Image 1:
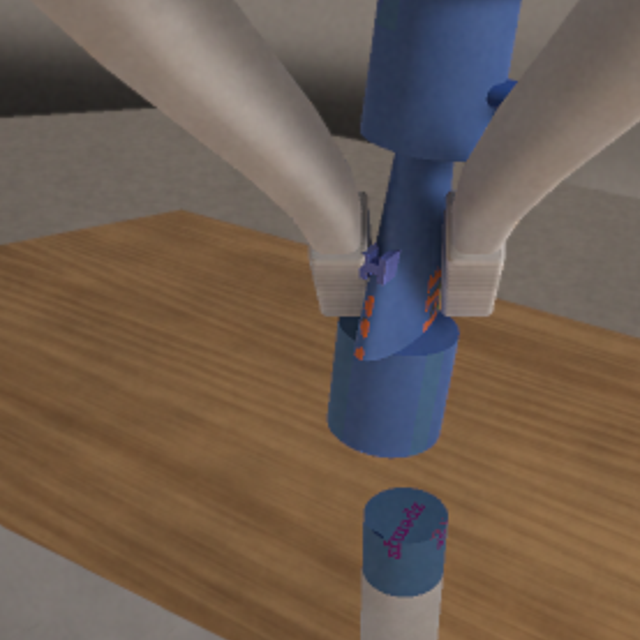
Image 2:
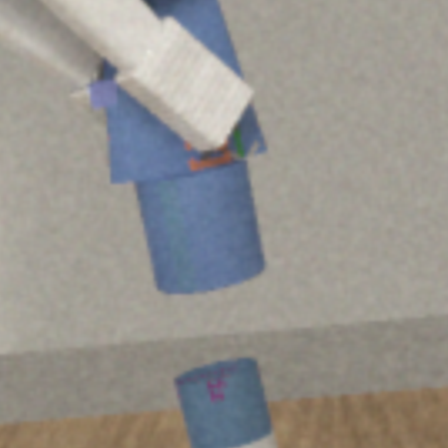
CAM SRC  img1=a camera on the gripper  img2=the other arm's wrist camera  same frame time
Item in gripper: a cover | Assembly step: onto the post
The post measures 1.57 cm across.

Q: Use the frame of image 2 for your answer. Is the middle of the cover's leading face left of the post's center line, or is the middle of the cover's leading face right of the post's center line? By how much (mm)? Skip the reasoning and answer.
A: right, 3.2 mm

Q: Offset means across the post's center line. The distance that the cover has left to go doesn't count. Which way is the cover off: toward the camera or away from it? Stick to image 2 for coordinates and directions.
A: Away from the camera, 7.0 mm.

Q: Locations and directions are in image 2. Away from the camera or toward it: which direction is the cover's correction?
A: Toward the camera.

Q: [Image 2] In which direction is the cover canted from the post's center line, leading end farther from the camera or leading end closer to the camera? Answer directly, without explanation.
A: farther

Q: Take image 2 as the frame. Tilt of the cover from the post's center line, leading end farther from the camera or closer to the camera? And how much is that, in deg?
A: farther, 5°

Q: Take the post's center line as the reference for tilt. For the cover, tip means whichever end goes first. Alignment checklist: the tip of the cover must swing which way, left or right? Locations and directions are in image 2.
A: right

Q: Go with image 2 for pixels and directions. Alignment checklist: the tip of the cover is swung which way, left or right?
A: left
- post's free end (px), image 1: [405, 514]
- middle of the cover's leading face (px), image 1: [383, 423]
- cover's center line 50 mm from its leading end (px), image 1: [425, 156]
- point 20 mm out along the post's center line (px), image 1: [411, 425]
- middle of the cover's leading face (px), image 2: [211, 277]
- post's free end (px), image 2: [215, 371]
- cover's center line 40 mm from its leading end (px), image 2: [168, 58]
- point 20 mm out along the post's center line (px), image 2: [190, 265]
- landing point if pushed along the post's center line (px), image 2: [230, 359]
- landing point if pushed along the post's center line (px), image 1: [381, 492]
